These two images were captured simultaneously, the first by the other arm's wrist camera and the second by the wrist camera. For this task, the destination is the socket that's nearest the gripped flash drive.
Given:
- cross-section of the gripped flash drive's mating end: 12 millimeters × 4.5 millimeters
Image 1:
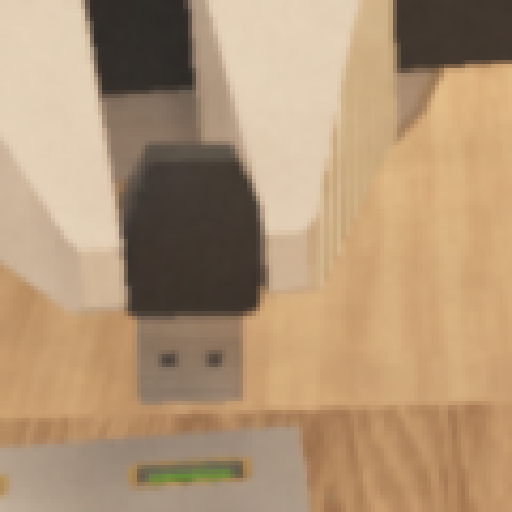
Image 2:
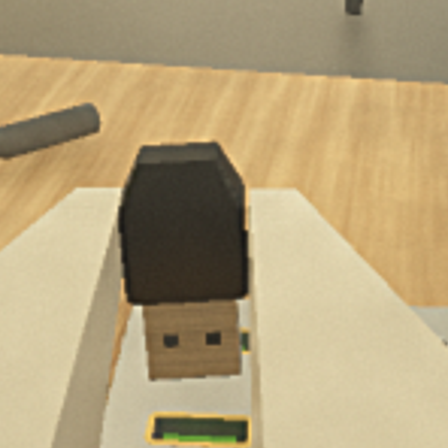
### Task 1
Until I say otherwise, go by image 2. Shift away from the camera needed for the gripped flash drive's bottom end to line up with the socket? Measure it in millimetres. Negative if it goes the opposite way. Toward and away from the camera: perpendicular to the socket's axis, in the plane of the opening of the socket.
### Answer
0
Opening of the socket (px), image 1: (190, 472)
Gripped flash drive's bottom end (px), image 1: (189, 395)
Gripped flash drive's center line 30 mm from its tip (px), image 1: (191, 154)
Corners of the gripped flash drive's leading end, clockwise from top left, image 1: (136, 389), (238, 386), (242, 402), (139, 405)
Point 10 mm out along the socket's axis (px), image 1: (184, 394)
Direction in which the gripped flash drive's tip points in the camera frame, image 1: [-0.05, 0.91, 0.41]
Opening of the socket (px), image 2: (200, 429)
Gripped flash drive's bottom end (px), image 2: (196, 369)
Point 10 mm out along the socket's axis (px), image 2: (200, 364)
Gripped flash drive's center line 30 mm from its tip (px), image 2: (178, 154)
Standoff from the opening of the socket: 10 mm
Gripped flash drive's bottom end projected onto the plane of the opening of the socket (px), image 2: (195, 432)
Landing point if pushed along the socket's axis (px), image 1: (194, 470)
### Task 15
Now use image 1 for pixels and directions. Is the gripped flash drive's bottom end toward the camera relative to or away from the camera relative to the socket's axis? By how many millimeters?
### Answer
0 mm
